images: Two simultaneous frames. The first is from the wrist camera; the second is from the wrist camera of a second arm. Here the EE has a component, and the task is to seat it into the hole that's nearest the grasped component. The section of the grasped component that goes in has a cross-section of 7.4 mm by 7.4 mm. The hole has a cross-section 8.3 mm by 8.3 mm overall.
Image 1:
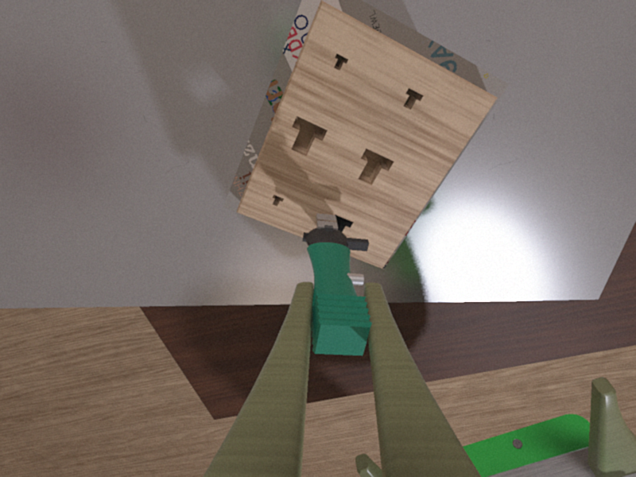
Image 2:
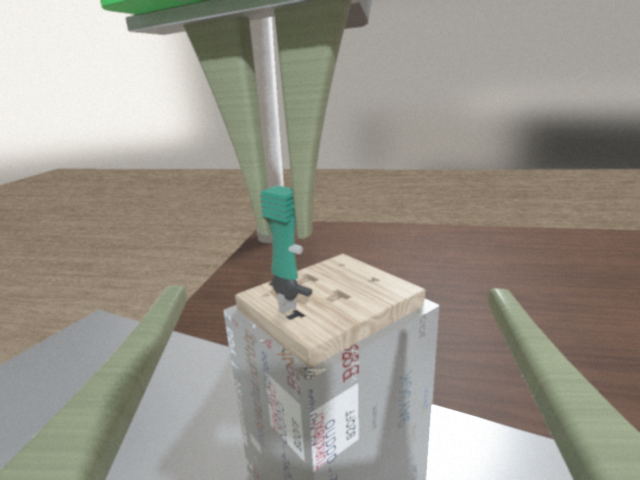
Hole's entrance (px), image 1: [339, 226]
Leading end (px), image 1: [324, 221]
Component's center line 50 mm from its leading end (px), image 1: [337, 310]
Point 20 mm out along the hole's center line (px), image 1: [342, 254]
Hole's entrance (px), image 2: [294, 315]
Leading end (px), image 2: [286, 309]
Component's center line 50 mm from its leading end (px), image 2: [281, 214]
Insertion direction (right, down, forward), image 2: [0.04, 0.93, 0.37]
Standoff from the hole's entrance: 0.8 mm
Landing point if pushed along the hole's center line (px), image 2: [286, 310]
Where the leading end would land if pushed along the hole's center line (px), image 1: [324, 221]
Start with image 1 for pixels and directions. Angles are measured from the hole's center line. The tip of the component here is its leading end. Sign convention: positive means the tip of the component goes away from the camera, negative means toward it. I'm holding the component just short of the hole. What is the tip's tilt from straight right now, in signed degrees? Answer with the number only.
-2
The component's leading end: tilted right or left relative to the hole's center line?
Left
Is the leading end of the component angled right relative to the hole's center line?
No
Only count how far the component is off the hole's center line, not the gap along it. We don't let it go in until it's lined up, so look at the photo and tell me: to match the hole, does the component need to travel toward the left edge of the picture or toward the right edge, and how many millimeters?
Toward the right edge, 5.8 mm
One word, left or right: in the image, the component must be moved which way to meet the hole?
right
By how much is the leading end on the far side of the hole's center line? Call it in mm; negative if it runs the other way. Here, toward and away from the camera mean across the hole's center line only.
-3.1
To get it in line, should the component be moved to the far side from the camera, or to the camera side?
To the far side from the camera, 3.1 mm.
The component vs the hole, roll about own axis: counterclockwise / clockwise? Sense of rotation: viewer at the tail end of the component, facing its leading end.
Counterclockwise
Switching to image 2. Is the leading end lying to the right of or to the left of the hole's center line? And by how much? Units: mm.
Left, 3.7 mm
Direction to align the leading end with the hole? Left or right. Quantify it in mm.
Right, 3.7 mm
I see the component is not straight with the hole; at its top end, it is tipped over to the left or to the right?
It is tipped to the right.
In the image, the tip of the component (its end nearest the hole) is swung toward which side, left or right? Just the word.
left
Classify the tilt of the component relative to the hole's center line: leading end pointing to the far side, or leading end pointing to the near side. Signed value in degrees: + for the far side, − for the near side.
3
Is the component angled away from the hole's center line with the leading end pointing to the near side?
No
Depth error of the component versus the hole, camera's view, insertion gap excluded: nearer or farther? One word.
farther
